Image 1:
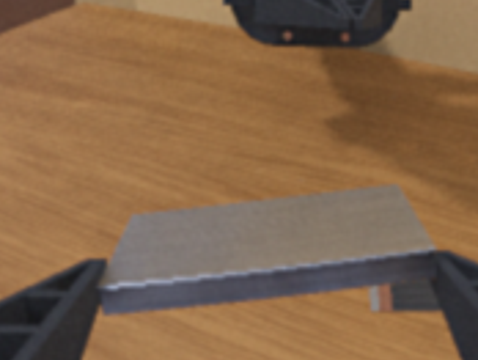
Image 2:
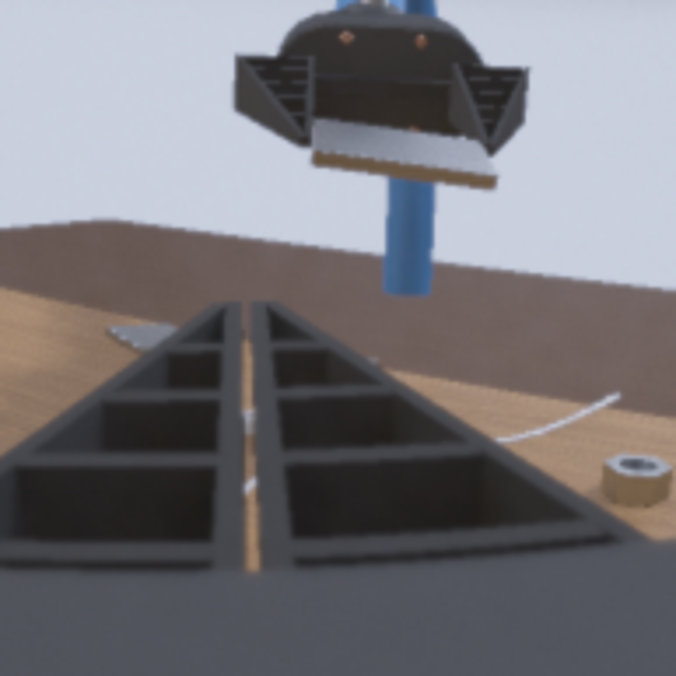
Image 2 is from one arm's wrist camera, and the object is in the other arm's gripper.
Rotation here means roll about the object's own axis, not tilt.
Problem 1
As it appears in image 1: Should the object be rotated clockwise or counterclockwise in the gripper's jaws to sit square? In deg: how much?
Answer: clockwise, 5°

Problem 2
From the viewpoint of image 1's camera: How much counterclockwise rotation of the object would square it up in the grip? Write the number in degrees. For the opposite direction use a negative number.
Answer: -5

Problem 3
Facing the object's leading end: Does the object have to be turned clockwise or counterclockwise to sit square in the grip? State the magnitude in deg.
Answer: counterclockwise, 5°

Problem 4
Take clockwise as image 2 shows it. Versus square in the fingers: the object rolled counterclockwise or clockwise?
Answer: clockwise
